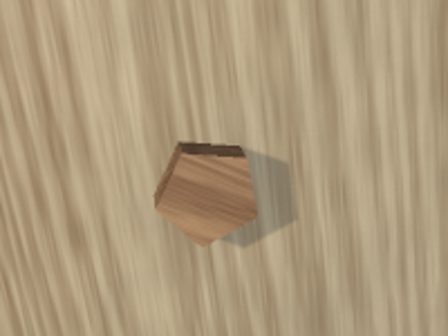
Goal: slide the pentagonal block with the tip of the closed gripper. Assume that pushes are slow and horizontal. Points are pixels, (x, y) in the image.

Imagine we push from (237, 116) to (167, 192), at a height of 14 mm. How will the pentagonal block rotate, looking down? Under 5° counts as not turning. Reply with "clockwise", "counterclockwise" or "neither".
counterclockwise
